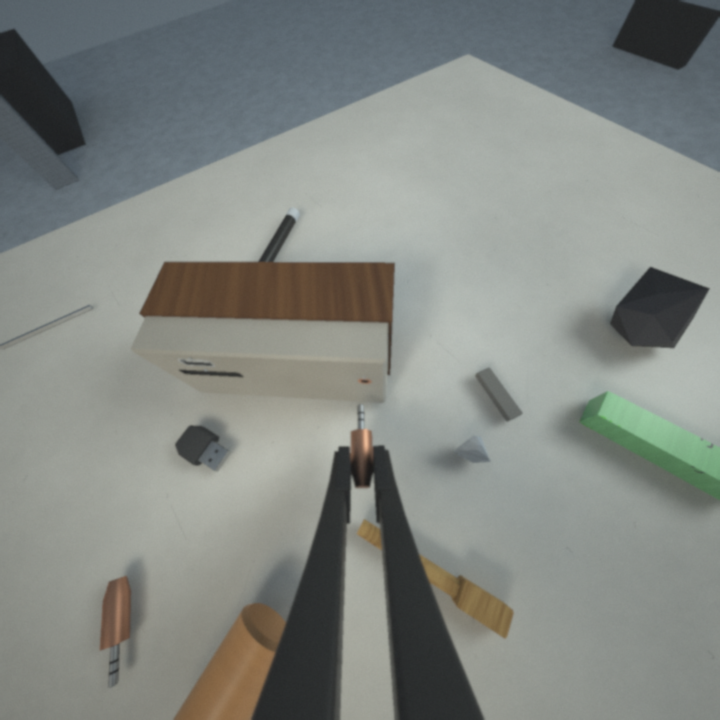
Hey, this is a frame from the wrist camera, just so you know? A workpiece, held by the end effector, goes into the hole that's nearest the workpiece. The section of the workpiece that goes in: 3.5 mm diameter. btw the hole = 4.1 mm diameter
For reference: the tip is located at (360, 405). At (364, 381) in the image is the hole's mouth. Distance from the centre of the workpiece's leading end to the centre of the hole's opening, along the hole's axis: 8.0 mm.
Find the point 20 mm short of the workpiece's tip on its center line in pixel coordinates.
(361, 444)
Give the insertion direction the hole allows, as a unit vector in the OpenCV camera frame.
[0.09, -0.90, 0.43]
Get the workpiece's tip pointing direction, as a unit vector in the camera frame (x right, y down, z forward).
[-0.02, -0.86, 0.51]
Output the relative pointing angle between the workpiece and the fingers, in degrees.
34°
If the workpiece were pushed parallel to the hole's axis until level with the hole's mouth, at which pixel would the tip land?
(361, 390)
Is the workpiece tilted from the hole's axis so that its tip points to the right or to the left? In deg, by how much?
left, 6°
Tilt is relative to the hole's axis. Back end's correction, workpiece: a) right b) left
b
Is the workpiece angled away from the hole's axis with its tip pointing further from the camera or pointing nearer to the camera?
further
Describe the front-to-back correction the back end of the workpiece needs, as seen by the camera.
Leaning away from the camera
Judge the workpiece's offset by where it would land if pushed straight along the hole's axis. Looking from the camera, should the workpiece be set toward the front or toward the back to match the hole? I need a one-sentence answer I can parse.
It should be set toward the front.
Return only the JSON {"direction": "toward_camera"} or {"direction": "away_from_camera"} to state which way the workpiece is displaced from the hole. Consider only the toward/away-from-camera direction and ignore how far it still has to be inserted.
{"direction": "away_from_camera"}
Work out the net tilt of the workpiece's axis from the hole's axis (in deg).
8°
